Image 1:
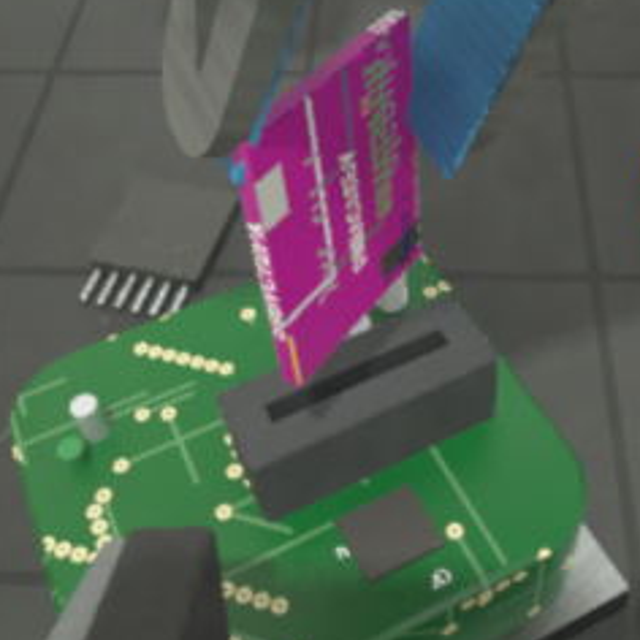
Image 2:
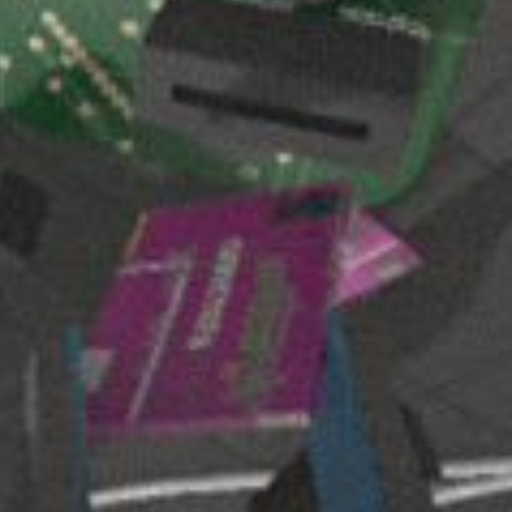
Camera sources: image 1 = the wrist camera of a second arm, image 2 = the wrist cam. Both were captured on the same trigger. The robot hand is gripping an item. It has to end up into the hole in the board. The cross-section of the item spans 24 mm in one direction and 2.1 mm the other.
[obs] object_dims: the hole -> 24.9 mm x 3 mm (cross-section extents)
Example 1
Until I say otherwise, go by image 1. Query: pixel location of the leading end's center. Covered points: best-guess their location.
(356, 313)
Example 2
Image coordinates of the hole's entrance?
(358, 374)
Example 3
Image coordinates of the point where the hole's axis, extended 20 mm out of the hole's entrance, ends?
(344, 267)
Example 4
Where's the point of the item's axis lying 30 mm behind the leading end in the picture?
(327, 90)
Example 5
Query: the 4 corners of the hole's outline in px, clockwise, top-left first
(263, 405), (438, 328), (449, 344), (272, 423)
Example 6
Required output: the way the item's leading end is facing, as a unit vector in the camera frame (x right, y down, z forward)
[0.06, 0.70, 0.71]
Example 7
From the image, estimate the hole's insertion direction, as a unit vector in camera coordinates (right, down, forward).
[0.05, 0.66, 0.75]
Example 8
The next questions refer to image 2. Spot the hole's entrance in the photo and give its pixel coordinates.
(270, 113)
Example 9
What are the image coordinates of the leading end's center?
(245, 202)
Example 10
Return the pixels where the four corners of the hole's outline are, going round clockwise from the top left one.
(173, 82), (372, 124), (366, 142), (169, 100)
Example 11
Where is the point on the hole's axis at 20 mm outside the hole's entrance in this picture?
(237, 227)
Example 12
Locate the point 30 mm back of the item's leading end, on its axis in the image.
(181, 410)
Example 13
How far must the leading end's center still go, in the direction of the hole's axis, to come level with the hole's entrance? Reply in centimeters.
1.40 cm
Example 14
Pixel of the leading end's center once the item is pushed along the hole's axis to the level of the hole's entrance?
(267, 125)
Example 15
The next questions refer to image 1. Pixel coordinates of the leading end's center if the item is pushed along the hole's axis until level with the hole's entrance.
(365, 385)
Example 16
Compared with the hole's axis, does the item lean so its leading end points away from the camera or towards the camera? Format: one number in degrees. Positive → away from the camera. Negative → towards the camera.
-2.7
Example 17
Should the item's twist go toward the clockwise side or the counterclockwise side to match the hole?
clockwise
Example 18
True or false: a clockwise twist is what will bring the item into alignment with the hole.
True
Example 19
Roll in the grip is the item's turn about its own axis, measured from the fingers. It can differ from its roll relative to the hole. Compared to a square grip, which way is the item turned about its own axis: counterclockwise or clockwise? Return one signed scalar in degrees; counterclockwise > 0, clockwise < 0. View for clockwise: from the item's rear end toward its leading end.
+26.3
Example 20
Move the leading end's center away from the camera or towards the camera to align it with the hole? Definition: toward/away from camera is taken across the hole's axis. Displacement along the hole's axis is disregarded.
Away
